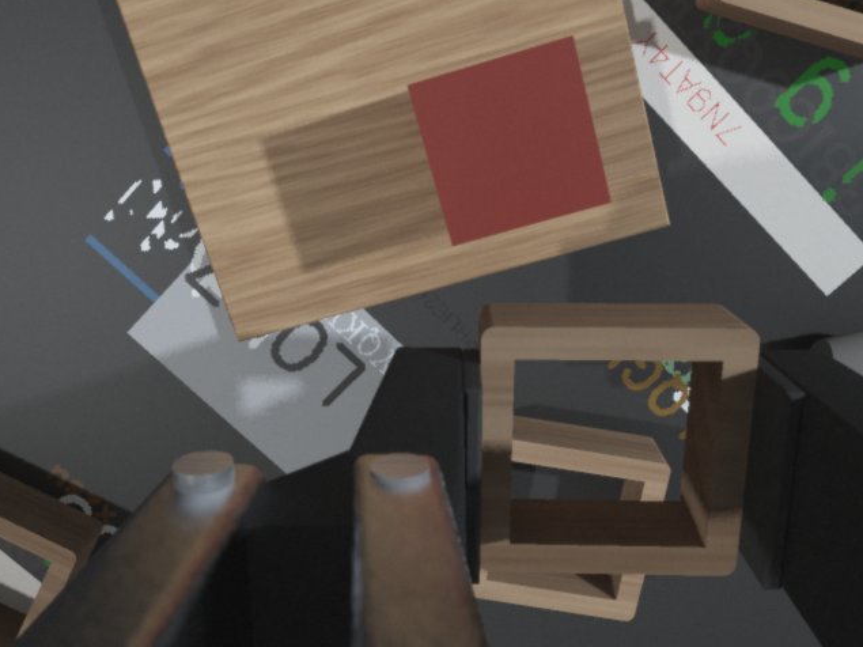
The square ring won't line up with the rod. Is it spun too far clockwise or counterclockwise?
It's spun 16° too far clockwise.

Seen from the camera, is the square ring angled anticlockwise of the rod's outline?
No

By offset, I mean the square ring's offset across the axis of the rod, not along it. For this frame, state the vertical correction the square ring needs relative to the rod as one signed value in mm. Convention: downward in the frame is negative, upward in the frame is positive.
+35.5 mm

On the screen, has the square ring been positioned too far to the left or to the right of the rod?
It has been positioned too far to the right.

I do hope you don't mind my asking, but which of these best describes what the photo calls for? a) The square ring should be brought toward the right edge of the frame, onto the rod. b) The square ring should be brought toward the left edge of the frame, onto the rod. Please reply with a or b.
b

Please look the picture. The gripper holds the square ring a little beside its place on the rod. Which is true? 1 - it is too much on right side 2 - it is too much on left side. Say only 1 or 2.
1
